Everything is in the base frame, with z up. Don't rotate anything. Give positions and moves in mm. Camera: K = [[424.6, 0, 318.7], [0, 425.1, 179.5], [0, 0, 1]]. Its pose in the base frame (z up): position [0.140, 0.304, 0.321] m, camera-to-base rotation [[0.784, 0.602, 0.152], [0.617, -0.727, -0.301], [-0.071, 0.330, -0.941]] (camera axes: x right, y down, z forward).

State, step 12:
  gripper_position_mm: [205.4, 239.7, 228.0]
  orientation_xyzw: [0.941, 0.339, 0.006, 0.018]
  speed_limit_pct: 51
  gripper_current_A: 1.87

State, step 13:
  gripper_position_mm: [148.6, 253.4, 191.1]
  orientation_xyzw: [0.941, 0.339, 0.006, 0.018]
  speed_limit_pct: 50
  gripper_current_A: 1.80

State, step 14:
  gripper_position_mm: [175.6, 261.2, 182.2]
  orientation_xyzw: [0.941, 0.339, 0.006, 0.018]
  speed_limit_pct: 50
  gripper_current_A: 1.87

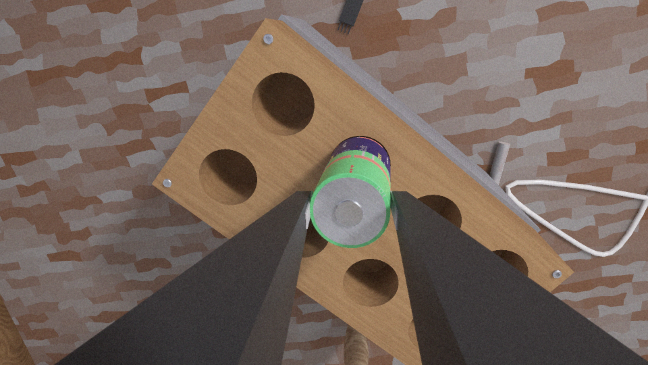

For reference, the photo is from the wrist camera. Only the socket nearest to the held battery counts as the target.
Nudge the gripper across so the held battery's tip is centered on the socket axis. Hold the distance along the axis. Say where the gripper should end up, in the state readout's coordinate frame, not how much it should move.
[175.7, 261.3, 182.2]

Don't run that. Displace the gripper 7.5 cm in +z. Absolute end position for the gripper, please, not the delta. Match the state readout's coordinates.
[175.6, 261.2, 257.2]
